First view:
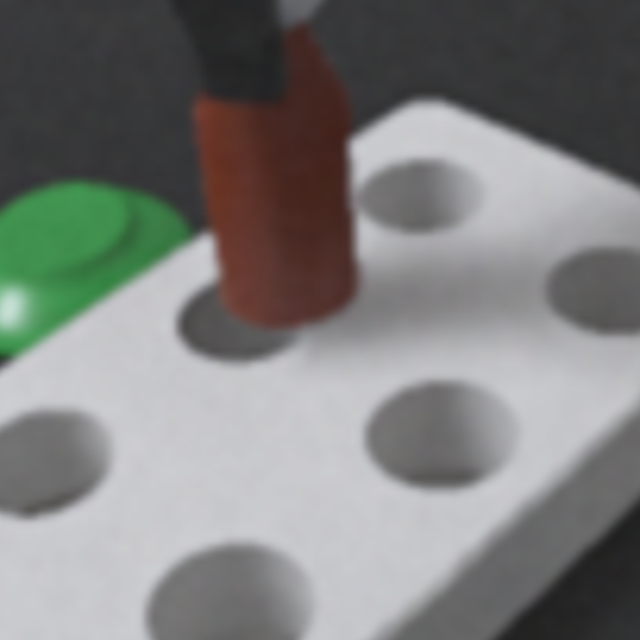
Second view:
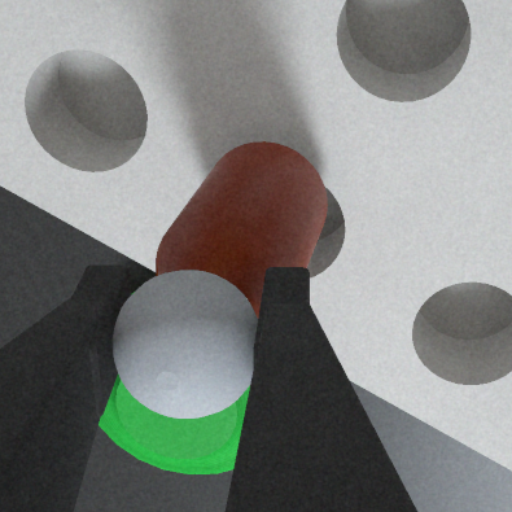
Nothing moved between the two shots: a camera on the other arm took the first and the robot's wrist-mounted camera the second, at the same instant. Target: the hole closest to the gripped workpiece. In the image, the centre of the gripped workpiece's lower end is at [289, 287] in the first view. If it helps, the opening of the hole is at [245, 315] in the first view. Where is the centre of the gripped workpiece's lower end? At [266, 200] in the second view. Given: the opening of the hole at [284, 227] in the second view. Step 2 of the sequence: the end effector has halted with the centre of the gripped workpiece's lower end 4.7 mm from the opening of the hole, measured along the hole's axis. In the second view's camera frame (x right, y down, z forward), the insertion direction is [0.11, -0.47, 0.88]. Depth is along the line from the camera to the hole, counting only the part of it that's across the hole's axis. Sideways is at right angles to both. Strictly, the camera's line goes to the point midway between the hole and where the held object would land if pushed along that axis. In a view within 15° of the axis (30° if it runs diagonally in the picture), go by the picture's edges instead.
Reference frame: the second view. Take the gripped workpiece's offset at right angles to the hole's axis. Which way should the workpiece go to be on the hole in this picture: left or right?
right

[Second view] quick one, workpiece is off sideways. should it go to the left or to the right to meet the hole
to the right

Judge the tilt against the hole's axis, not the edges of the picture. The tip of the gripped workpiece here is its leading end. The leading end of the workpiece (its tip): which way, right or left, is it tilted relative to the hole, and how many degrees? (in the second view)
Right, 2°

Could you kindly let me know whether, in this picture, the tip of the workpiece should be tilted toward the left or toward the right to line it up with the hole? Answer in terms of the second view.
The tip should be tilted toward the left.

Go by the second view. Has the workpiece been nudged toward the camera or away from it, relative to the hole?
Toward it
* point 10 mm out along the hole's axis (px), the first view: [237, 266]
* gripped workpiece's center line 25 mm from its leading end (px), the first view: [276, 150]
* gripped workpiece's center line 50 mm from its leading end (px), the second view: [198, 325]
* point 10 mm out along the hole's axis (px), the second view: [277, 249]
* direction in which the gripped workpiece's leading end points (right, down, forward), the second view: [0.14, -0.45, 0.88]
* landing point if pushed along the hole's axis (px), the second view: [270, 191]
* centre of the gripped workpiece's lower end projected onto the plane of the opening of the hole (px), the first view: [292, 310]
